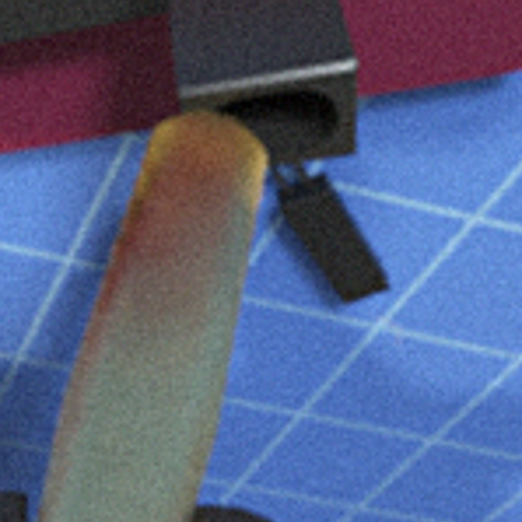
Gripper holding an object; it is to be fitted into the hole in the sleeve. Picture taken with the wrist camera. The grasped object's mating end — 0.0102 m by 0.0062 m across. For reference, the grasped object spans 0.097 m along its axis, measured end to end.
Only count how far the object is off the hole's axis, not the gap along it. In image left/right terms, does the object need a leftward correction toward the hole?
No
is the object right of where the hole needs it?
no
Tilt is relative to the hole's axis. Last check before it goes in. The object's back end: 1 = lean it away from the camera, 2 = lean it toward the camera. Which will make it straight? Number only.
1
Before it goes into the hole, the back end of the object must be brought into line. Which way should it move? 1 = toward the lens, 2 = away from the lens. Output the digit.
2
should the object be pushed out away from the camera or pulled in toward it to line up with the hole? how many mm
pushed out away from the camera, 1.6 mm
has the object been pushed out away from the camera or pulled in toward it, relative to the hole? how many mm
pulled in toward the camera, 1.6 mm
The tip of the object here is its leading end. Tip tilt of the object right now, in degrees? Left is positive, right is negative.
-11°
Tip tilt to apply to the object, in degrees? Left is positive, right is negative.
+11°
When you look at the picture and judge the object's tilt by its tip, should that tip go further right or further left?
The tip should go further left.
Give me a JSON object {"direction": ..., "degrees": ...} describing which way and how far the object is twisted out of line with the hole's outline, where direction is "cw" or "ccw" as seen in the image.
{"direction": "cw", "degrees": 18}
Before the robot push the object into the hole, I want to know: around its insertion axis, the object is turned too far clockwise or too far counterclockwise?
Too far clockwise
